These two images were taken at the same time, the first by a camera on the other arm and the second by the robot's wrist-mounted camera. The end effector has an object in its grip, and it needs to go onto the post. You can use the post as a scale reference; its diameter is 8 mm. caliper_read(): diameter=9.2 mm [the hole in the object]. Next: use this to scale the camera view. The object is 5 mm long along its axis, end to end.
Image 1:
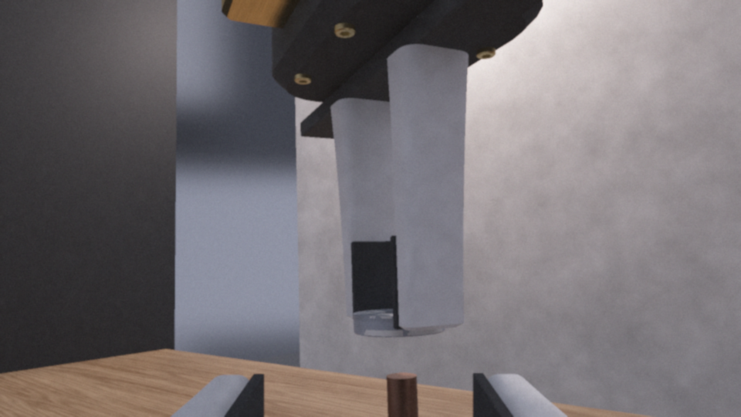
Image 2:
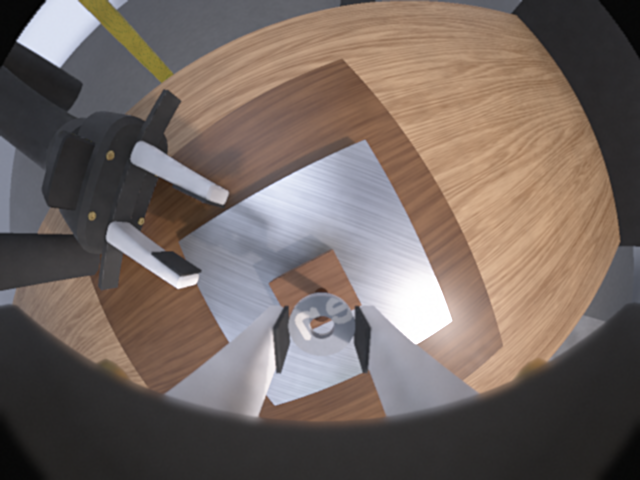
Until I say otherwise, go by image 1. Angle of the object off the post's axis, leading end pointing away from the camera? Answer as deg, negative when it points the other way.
0

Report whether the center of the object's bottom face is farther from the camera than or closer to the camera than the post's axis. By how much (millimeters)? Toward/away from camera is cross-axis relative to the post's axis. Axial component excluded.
0.0 mm
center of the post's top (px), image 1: [401, 375]
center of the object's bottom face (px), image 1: [399, 331]
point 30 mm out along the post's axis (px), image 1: [397, 260]
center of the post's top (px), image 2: [321, 313]
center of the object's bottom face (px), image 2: [321, 322]
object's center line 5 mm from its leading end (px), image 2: [321, 327]
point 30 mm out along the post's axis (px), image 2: [321, 344]
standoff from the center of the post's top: 11.4 mm
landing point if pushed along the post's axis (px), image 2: [321, 313]
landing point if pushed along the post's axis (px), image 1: [401, 375]

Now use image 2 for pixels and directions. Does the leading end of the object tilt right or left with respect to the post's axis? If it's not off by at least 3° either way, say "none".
none
